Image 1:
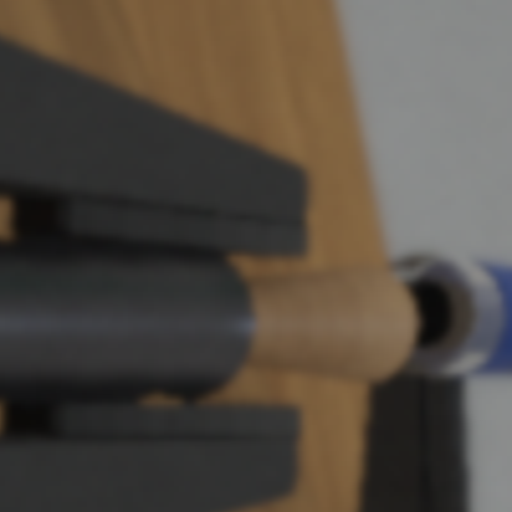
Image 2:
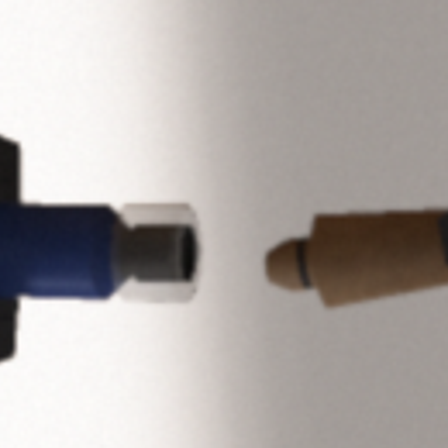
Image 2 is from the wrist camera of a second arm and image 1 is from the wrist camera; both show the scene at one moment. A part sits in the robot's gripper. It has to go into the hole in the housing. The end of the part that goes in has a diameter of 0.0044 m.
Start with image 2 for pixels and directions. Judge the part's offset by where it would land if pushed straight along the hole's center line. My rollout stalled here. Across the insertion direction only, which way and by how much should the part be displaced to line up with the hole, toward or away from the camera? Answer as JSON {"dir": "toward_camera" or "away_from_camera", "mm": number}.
{"dir": "away_from_camera", "mm": 0.9}

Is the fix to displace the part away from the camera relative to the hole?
Yes

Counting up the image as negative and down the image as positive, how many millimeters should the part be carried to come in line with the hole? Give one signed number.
-1.0 mm

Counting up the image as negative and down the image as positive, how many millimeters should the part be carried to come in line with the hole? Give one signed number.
-1.0 mm

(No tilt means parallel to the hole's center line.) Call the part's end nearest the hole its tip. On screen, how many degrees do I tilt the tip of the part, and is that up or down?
8°, up
